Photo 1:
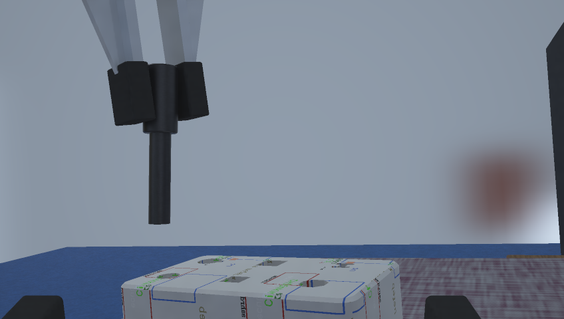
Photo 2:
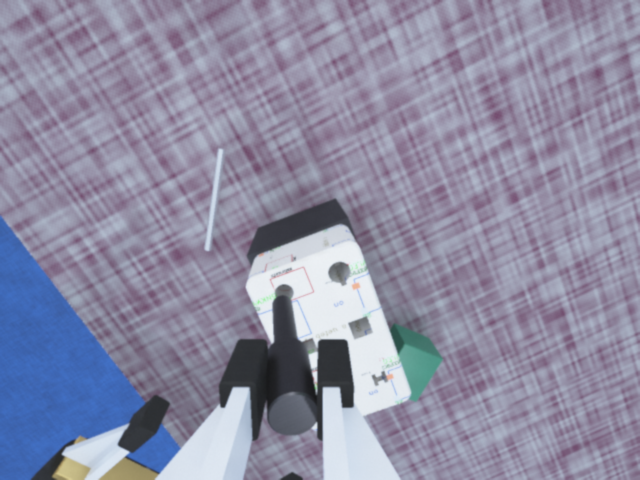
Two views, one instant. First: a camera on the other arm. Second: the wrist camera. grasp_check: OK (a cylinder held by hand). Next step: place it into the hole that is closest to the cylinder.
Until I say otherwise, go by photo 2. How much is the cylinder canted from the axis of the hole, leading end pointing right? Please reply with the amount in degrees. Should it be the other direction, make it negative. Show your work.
Leading end at (282, 304)
50 mm back along its center line: (289, 377)
If it were straight, that would be at (277, 374)
The difference has a component of 12.8 px right
At about 3.21 px/mm, that's 12.8 / 3.21 = 4.0 mm
Its rear end leans asin(4.0 / 50) = 5° that way, so its leading end points left
Answer: -5
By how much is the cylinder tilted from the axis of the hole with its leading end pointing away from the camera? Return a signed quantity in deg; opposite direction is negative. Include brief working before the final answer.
If it were straight, the cylinder would be seen about 25° from end-on
It's seen about 27° from end-on
Its rear end leans 27 - 25 = 2° away from the camera, so its leading end points towards the camera
Answer: -2
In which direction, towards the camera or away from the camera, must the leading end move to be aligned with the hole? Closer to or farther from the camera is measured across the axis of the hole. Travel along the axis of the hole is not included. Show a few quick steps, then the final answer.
Photo 2: leading end at (282, 304), hole at (284, 292)
Photo 1: leading end at (159, 223), hole at (168, 275)
Let g be the gap along the axis, d the offset away from photo 2's camera, and s the offset to the right in photo 2
s ≈ -0.6 mm
In photo 2 it looks 5.1 mm out along the axis: 0.4 g + 0.92 d = 5.1
In photo 1 it looks 21.9 mm out along the axis: 0.98 g - 0.18 d + 0.08 s = 21.9
Solving: g = 21.7 mm, d = -3.9 mm
Answer: Away
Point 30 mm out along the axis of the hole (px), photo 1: (163, 203)
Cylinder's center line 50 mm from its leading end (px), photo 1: (160, 105)
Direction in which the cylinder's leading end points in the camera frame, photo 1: [0.00, 1.00, -0.03]
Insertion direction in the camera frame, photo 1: [0.07, 1.00, 0.00]
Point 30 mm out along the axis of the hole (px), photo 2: (282, 321)
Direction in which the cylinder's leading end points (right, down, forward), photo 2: [-0.14, -0.29, 0.95]
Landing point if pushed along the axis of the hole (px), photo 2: (283, 285)
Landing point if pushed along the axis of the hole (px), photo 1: (163, 274)
